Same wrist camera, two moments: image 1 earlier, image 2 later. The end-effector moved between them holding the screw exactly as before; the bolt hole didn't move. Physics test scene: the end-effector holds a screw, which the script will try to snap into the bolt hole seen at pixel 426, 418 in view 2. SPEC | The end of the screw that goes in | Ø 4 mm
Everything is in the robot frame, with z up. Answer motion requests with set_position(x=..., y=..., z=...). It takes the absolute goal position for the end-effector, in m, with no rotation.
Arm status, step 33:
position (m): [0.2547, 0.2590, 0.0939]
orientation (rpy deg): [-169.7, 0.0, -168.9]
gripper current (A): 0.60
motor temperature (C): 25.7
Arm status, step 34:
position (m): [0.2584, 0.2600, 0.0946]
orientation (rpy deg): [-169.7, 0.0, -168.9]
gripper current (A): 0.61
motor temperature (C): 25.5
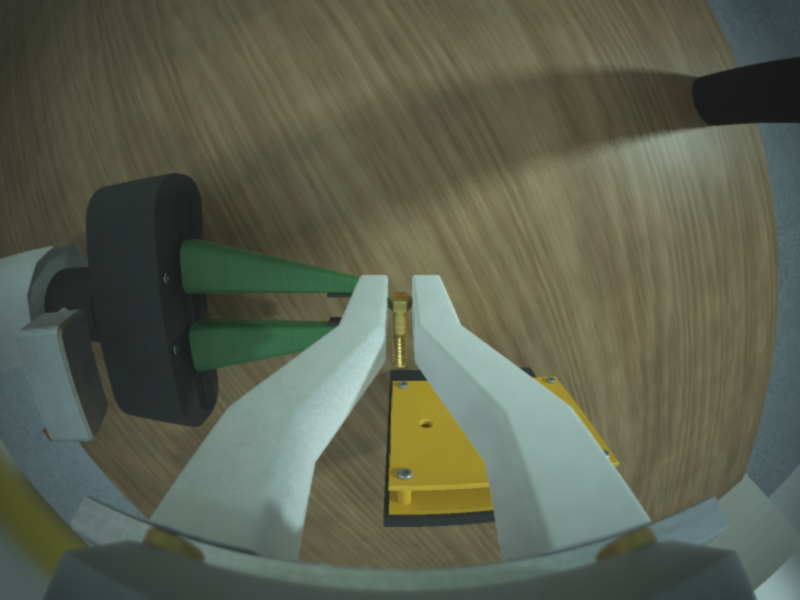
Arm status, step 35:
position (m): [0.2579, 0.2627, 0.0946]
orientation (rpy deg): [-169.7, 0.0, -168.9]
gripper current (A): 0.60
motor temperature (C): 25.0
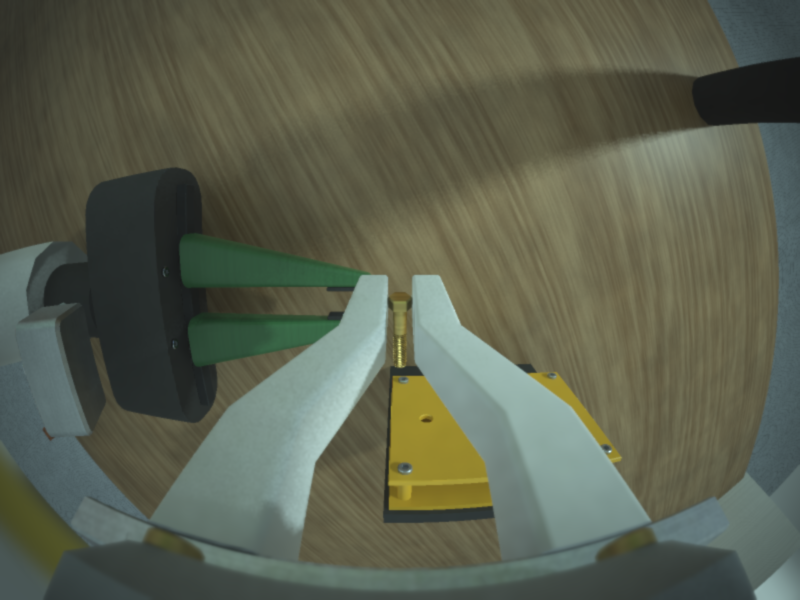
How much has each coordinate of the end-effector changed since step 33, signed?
[0.0032, 0.0037, 0.0007]

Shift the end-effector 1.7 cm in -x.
set_position(x=0.2409, y=0.2627, z=0.0946)
